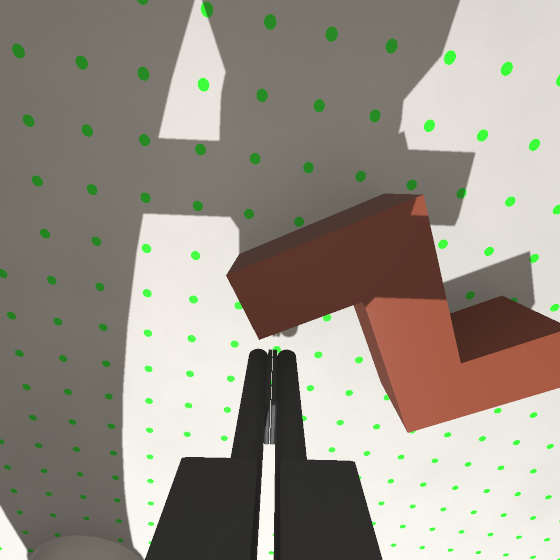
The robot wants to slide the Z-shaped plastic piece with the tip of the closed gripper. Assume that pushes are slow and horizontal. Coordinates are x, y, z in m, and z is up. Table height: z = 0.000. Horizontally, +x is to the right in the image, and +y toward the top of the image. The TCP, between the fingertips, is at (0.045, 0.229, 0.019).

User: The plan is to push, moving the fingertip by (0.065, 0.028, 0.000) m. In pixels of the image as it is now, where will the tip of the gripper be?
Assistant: (423, 311)

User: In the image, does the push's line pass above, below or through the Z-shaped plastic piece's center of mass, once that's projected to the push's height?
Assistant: Through it

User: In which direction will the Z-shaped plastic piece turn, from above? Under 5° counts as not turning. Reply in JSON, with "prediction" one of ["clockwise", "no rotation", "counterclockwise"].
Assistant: {"prediction": "no rotation"}

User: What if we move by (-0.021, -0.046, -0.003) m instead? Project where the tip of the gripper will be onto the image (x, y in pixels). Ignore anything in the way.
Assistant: (234, 434)

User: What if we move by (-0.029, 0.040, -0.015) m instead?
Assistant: (209, 273)
